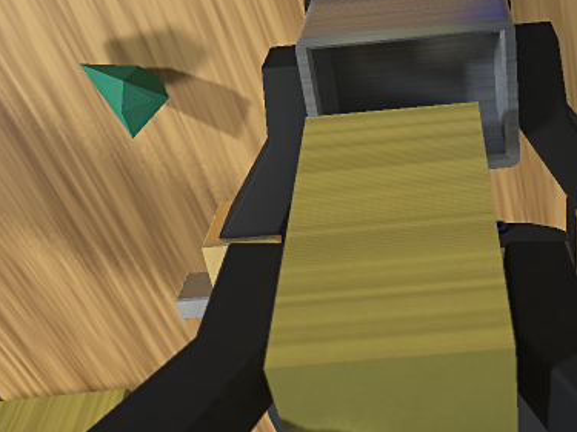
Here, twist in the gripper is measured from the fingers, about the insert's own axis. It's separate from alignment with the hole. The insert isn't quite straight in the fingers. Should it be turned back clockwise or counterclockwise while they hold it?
It should be turned back clockwise, 6 degrees.

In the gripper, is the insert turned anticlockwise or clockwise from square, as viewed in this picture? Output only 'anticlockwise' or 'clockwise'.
anticlockwise

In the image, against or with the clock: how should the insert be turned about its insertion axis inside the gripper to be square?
with the clock

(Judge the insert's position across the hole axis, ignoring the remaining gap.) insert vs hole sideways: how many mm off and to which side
2 mm, left

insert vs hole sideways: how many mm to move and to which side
2 mm, right

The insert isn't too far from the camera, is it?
Yes, it is.

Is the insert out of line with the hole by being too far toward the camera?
No

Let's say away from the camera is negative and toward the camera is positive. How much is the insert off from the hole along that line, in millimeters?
-6 mm

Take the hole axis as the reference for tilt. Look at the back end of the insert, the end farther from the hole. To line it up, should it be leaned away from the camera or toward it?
Toward it

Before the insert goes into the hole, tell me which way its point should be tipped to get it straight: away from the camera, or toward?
Away
